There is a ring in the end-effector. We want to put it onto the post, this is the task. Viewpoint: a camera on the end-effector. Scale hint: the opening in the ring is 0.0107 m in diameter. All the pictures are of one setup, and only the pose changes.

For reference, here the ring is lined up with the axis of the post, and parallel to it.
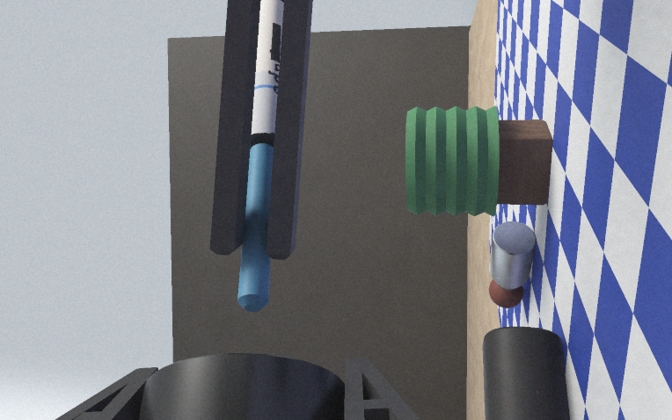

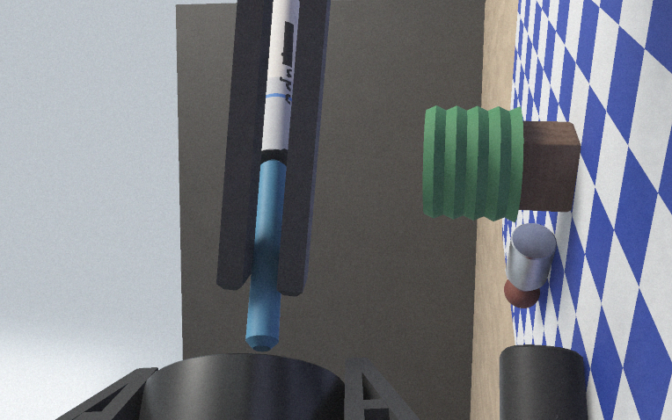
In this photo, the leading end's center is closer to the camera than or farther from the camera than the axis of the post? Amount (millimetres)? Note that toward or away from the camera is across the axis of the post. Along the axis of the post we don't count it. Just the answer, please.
farther, 2 mm
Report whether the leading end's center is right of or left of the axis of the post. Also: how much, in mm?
left, 2 mm
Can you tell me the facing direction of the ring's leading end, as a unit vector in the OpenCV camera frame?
[-0.02, -0.76, 0.65]

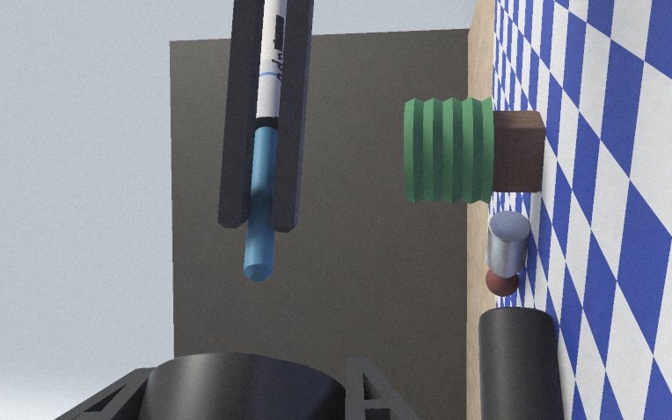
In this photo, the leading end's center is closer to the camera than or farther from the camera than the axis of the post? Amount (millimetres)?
closer, 2 mm
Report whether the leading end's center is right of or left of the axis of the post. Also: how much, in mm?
0 mm
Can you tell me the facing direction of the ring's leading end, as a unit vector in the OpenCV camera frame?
[0.06, -0.76, 0.65]
